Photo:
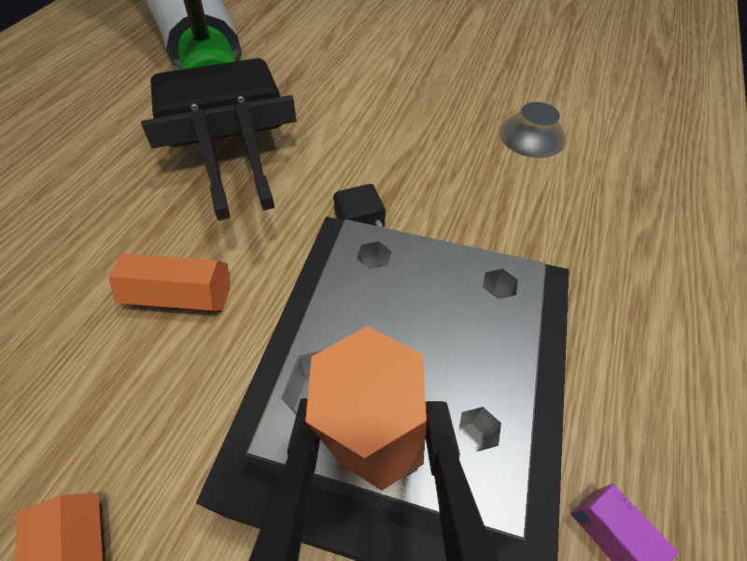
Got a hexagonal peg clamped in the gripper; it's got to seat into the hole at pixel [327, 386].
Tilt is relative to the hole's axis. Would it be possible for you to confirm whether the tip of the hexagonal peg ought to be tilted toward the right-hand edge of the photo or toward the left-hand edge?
It ought to be tilted toward the left-hand edge.

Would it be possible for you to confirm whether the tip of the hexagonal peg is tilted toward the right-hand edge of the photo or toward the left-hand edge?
It is tilted toward the right-hand edge.

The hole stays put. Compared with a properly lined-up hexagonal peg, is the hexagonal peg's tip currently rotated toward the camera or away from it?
The tip is rotated 2° away from the camera.

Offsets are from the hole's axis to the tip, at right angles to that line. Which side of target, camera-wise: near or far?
Near.

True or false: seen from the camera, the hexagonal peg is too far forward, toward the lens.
True

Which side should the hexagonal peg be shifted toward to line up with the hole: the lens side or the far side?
the far side

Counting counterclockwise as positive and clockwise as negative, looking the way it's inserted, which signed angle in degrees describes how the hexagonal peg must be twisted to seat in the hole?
-15°

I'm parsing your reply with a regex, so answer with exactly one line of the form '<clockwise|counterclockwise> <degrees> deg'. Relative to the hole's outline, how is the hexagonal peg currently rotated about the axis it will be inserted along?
counterclockwise 15 deg

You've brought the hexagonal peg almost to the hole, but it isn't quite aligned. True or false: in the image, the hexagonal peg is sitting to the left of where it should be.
False

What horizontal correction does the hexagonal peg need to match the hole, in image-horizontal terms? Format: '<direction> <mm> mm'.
left 21 mm
